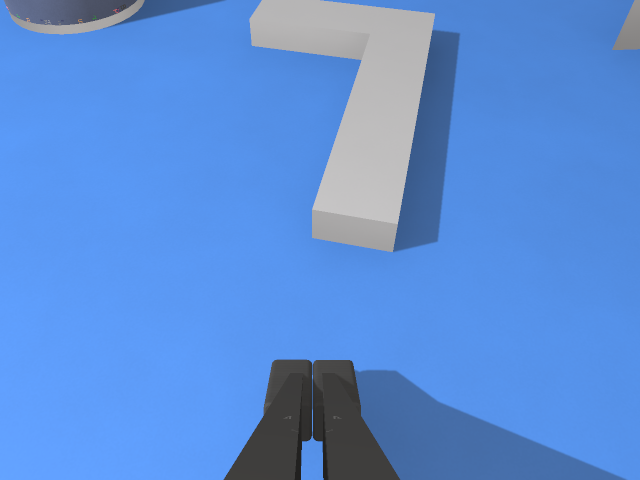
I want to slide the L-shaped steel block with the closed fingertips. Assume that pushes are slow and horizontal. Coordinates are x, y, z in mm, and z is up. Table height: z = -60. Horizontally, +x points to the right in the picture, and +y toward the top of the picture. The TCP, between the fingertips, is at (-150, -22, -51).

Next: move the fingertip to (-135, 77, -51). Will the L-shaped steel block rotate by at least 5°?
No

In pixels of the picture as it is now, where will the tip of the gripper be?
(352, 146)

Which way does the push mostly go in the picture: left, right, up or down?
up
